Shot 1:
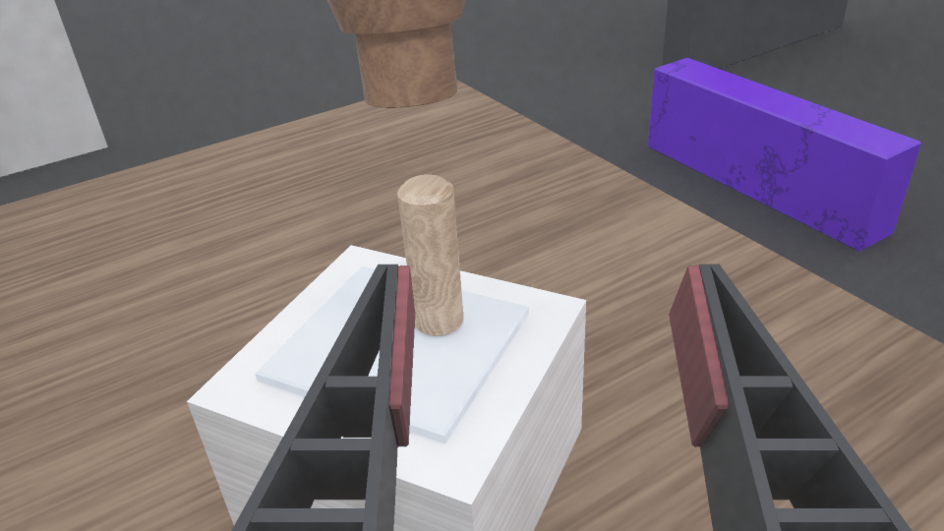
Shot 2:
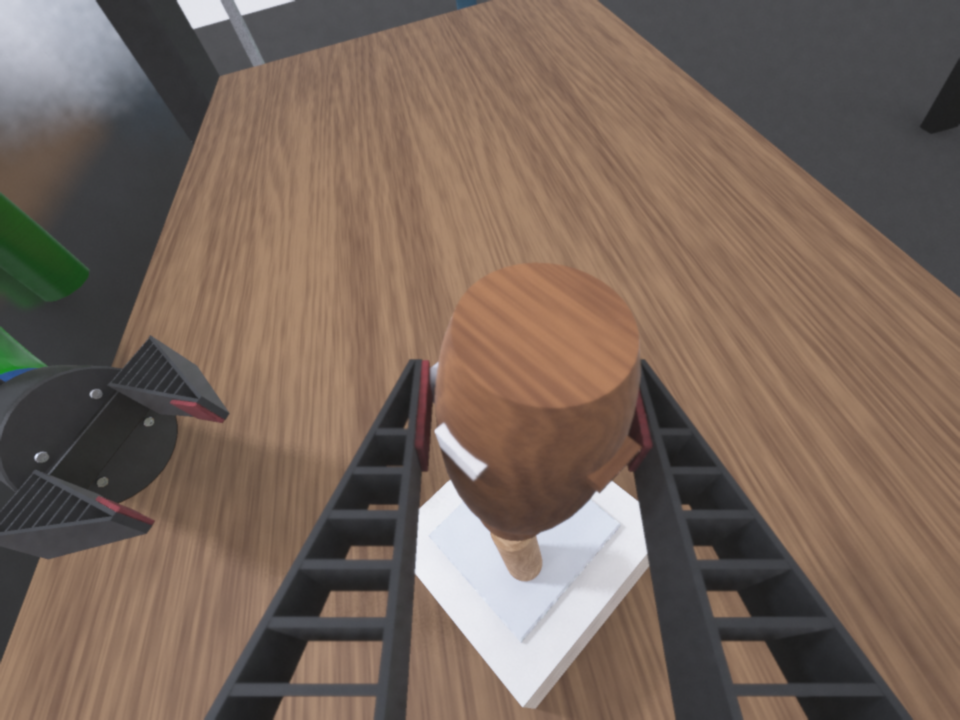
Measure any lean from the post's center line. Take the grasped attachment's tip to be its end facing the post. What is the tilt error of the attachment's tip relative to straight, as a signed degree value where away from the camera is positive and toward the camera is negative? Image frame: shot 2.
+4°

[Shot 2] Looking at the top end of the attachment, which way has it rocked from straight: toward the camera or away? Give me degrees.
Toward the camera, 4°

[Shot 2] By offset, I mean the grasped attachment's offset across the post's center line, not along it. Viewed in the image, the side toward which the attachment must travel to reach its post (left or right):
Left

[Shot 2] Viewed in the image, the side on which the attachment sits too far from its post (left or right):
Right

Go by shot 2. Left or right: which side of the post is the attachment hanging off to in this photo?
right

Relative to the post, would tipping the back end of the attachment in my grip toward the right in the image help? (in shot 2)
No
